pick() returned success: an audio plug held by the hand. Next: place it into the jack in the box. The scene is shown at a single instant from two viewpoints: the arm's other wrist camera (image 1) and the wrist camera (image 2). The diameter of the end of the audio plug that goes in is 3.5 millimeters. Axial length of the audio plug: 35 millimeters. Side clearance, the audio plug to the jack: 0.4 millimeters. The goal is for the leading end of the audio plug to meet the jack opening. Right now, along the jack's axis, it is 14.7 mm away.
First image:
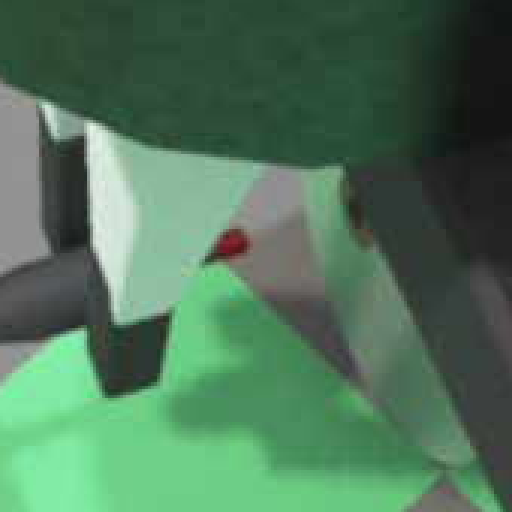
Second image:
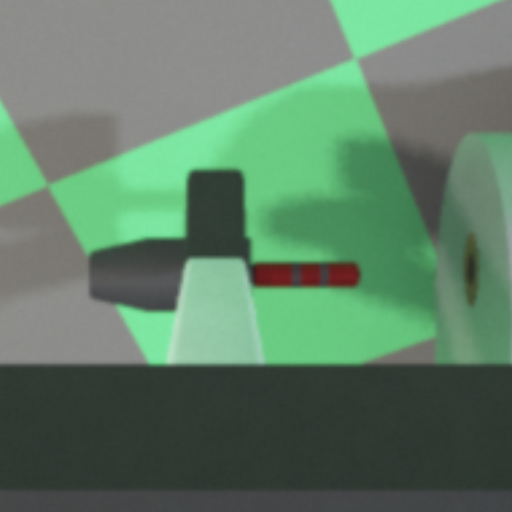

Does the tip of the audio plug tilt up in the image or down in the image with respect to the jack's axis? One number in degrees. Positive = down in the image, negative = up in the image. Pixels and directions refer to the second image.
0

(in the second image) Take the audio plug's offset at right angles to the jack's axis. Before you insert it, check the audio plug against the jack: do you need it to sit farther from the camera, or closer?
Farther

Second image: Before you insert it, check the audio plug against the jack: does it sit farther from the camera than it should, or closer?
Closer

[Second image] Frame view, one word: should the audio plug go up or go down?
up

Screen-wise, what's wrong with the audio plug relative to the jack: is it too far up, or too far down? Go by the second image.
It's too far down on the screen.

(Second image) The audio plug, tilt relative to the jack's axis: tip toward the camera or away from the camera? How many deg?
0°
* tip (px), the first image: (245, 239)
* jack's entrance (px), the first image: (356, 211)
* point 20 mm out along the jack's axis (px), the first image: (204, 257)
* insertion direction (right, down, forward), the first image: [0.95, -0.29, 0.13]
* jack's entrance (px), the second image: (471, 269)
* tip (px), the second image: (359, 274)
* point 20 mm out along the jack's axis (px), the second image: (317, 269)
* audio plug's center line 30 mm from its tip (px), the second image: (127, 274)
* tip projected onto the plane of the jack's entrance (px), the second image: (473, 274)
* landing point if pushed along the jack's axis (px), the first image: (358, 205)
